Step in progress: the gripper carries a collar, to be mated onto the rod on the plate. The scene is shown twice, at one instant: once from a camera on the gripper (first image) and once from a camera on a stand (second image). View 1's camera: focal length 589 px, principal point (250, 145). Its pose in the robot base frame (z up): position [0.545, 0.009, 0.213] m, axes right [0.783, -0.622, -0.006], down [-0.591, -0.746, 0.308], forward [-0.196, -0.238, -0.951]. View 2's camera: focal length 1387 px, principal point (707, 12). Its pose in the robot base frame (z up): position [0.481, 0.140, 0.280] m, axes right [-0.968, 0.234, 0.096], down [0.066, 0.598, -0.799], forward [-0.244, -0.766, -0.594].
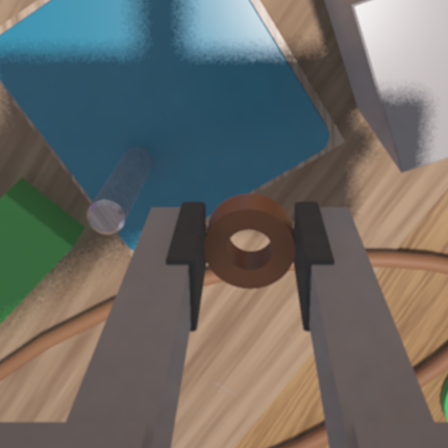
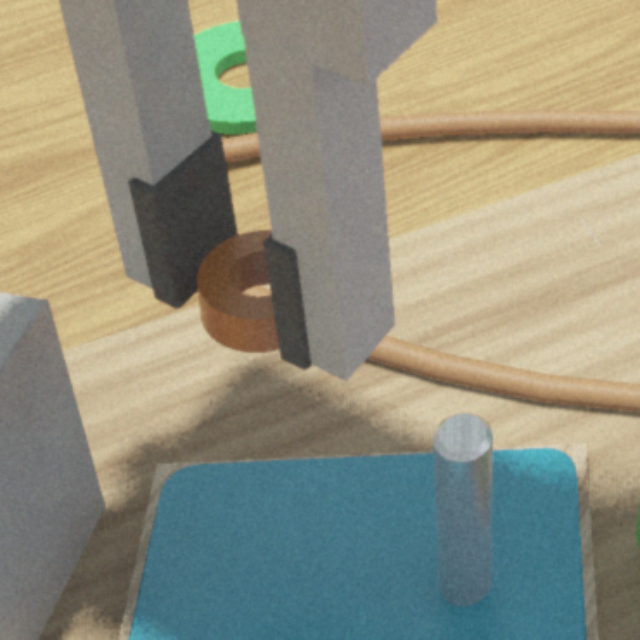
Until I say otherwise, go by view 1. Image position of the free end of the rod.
(105, 218)
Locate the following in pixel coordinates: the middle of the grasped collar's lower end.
(250, 232)
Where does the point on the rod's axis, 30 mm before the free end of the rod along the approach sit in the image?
(74, 272)
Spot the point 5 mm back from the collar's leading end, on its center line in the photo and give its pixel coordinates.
(249, 241)
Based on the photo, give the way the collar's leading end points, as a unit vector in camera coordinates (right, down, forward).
[0.03, -0.36, 0.93]
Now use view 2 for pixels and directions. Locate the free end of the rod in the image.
(462, 432)
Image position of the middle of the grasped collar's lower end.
(264, 307)
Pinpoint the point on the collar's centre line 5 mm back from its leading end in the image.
(263, 288)
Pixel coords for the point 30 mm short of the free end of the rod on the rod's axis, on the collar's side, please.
(461, 325)
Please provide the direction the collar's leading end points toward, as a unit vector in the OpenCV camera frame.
[-0.14, 0.81, 0.56]
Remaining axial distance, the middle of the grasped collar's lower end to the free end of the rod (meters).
0.0139 m
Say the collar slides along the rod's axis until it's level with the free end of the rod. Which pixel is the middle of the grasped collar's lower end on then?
(271, 355)
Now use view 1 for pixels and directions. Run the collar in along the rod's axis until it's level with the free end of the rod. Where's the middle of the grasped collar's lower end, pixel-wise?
(250, 210)
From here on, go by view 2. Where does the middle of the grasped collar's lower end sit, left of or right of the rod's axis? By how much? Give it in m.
Left, 0.0339 m
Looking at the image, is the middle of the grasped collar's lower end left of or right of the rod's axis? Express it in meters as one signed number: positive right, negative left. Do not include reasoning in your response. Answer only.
-0.0339
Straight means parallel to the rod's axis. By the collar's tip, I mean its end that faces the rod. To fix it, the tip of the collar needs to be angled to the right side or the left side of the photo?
It needs to be angled to the right side.
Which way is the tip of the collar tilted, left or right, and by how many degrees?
Left, 3 degrees
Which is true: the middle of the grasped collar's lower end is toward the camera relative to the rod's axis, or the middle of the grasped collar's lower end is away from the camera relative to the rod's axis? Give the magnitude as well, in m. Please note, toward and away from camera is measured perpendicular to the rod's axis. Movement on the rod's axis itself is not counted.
Away, 0.0244 m
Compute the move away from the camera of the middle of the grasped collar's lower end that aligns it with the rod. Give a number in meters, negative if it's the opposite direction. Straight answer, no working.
-0.0244
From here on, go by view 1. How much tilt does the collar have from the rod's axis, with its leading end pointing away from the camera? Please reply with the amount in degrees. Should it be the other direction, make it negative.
-3
